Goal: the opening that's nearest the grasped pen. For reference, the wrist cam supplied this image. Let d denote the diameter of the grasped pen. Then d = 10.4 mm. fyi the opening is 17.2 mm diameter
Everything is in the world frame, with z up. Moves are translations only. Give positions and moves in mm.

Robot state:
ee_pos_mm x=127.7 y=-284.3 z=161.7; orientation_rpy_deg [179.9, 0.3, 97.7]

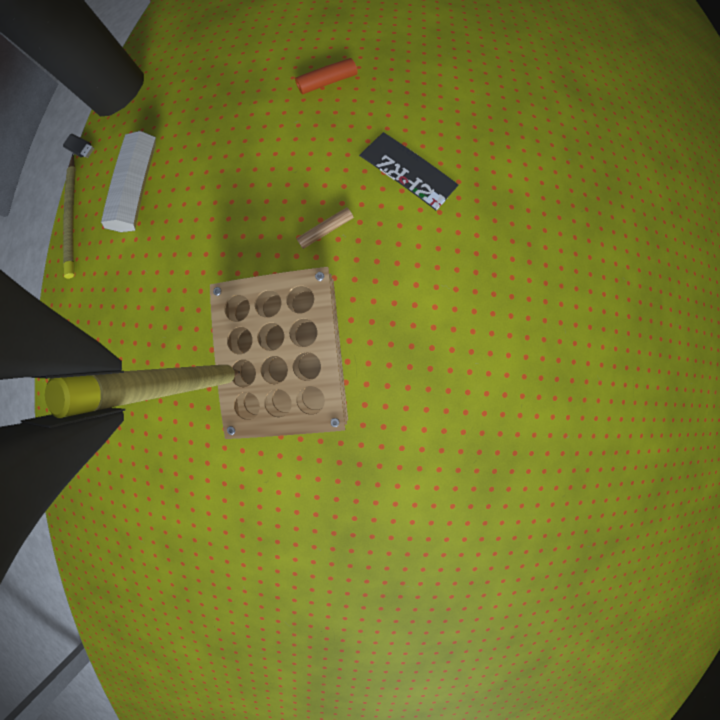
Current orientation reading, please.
[179.9, 0.3, 97.7]
